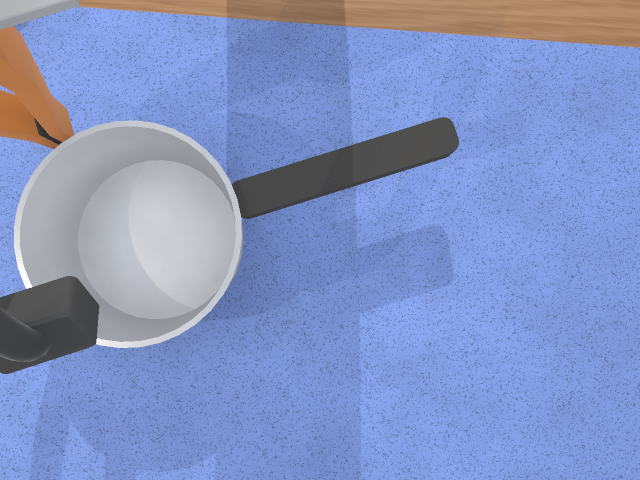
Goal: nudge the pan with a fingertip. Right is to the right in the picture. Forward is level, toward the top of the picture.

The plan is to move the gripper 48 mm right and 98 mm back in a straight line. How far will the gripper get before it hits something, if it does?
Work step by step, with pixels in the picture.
Path of the gripper's tip: (60, 128) to (135, 291)
Height above the table: 47 mm to 47 mm
After 1 mm, a finger hits the pan at (70, 138).
Answer: About 1 mm
